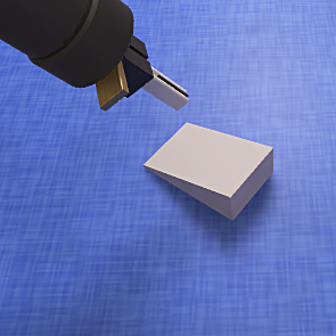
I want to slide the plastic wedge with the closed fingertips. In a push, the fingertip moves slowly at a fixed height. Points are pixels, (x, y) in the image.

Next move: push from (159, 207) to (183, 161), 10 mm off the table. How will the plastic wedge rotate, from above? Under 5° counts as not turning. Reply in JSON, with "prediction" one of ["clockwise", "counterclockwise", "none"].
{"prediction": "clockwise"}
